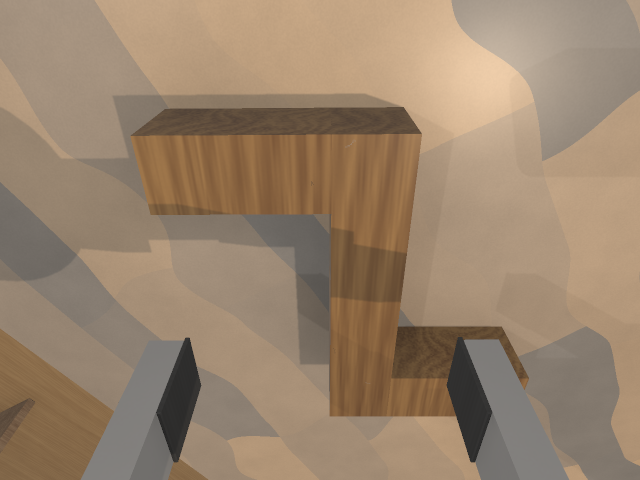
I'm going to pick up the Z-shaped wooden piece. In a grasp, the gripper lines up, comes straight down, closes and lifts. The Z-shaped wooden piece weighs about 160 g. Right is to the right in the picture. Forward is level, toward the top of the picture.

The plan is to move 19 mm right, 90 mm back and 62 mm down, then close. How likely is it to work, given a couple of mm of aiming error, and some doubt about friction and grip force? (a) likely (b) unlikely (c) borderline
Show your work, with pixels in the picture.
Open fingertips: (284, 386) and (428, 385)
Their height above the table: 10 mm
Way in: a finger hits the Z-shaped wooden piece at (440, 416).
Answer: b

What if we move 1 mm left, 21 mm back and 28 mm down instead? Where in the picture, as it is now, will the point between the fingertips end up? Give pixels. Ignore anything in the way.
(321, 342)
